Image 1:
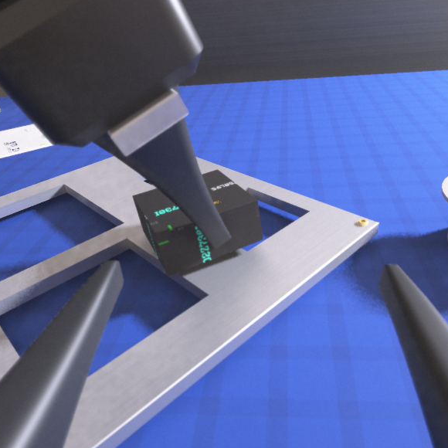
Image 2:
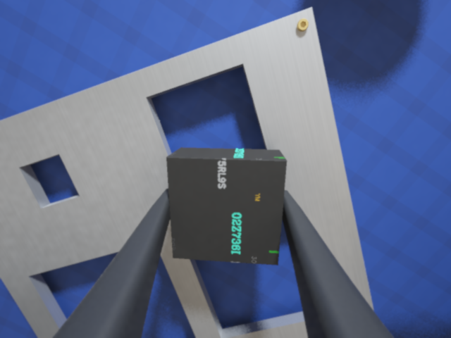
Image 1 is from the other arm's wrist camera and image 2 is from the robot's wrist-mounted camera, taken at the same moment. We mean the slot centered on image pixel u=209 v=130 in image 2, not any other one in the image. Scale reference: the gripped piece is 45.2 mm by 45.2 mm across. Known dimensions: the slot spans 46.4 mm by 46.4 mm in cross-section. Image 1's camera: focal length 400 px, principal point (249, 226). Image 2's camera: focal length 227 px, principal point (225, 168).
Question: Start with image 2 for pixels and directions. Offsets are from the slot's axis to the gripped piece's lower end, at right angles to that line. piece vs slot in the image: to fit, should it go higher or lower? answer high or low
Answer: high
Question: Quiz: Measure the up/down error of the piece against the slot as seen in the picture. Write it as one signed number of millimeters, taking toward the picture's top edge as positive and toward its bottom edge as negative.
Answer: -30.3 mm
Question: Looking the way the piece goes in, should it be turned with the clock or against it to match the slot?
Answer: Against it
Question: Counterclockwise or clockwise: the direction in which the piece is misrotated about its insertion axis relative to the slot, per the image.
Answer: clockwise
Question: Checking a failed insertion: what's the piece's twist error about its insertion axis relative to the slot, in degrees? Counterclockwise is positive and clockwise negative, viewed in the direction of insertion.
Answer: -18°
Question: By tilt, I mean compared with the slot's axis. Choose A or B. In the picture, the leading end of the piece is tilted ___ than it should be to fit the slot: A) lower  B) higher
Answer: B
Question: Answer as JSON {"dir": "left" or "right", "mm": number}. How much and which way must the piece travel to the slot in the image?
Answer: {"dir": "left", "mm": 9.1}
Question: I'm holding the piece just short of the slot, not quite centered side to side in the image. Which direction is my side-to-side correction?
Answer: Leftward.
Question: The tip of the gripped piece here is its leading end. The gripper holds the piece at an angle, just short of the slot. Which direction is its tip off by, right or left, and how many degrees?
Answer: Right, 3 degrees
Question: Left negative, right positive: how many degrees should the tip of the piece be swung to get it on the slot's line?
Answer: -3°
